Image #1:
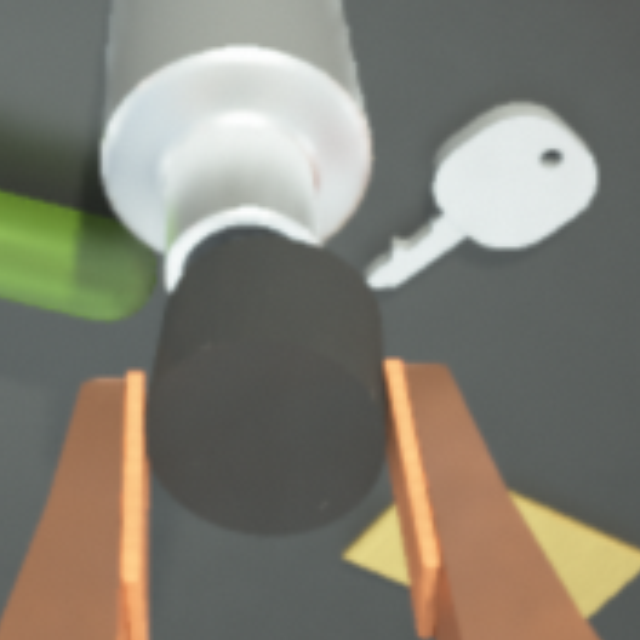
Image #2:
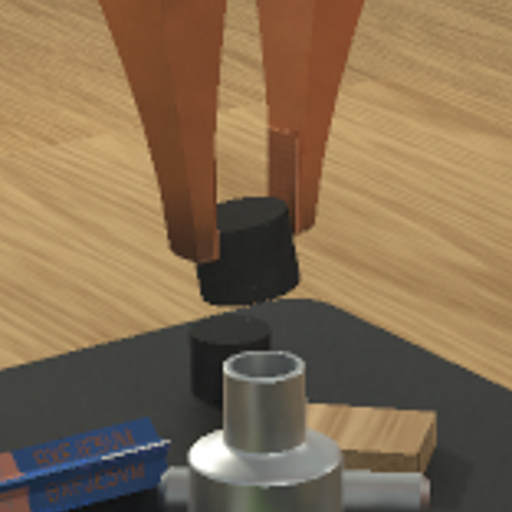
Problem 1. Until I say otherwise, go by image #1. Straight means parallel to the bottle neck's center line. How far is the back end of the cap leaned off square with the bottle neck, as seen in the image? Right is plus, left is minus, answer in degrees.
-6°

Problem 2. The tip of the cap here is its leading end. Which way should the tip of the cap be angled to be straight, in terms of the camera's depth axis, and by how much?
Toward the camera, 7°

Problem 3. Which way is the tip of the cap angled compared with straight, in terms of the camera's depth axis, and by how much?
Away from the camera, 7°

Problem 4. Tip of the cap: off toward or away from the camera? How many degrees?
Away, 7°

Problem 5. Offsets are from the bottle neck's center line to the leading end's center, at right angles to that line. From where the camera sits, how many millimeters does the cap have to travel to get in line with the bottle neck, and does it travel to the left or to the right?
2.4 mm, to the left

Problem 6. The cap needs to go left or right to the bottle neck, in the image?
Left

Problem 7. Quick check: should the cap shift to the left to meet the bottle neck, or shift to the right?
It should shift to the left.

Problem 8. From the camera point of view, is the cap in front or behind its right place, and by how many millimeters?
In front, 6.1 mm
